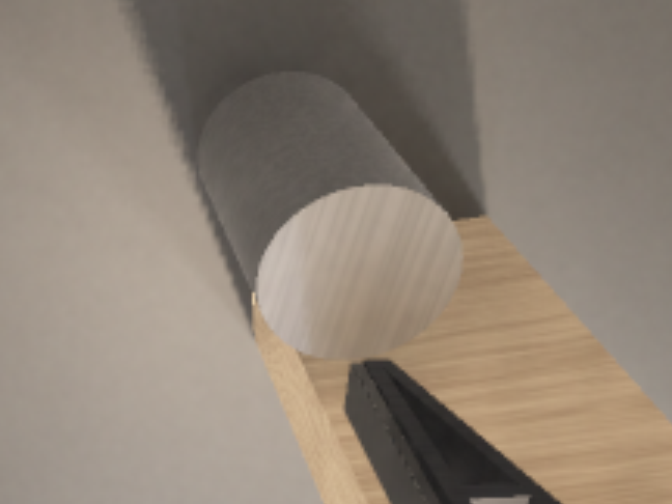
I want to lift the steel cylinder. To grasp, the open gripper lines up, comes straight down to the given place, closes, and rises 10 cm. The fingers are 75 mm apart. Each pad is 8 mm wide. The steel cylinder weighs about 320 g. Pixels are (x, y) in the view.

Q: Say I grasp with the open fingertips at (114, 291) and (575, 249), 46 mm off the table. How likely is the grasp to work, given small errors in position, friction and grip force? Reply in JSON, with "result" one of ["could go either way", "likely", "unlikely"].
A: {"result": "could go either way"}
